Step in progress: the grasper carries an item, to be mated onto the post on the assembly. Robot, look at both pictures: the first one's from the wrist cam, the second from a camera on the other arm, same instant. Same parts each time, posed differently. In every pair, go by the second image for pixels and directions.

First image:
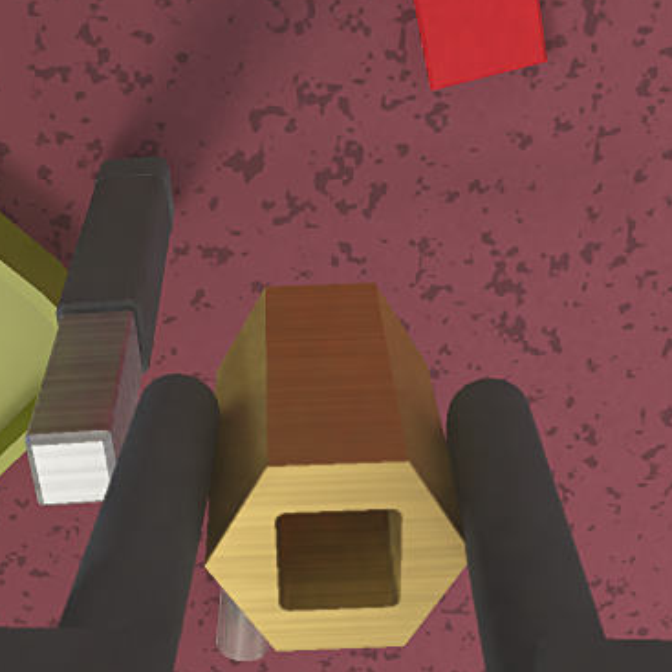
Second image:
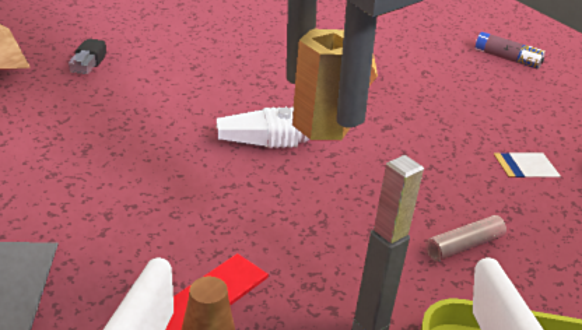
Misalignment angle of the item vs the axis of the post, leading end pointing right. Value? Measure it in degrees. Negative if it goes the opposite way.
0

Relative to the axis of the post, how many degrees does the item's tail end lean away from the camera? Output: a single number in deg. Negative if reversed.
0

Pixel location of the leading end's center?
(321, 126)

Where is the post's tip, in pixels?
(405, 163)

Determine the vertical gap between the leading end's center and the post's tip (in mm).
4.3 mm

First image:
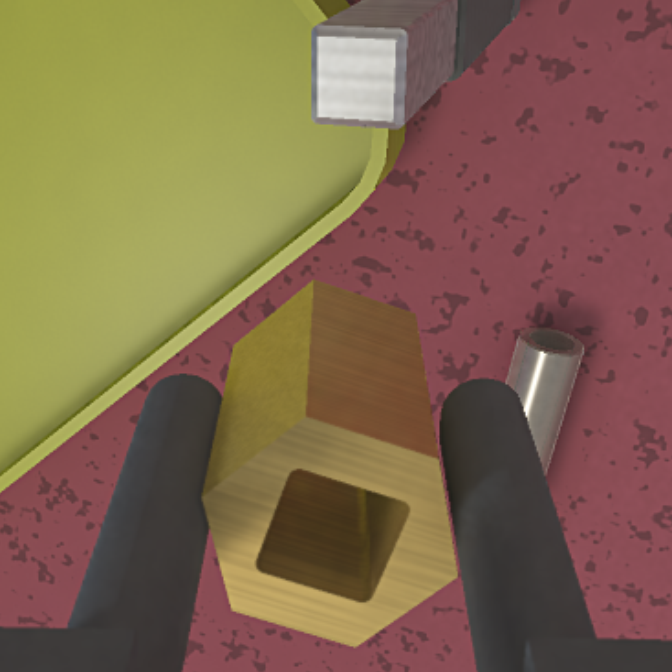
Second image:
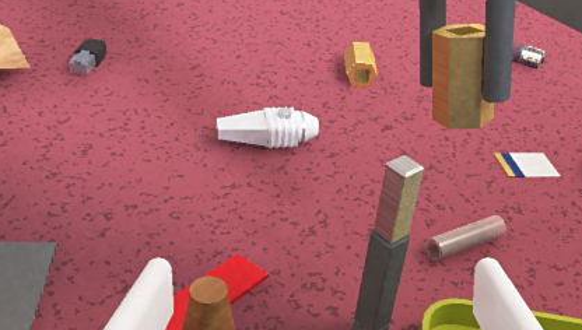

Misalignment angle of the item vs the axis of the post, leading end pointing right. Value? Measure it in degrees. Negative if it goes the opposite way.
12

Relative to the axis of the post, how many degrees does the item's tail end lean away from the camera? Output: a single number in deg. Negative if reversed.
8

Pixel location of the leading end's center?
(462, 119)

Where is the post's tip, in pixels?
(405, 163)

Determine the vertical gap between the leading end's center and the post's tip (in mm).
8.3 mm
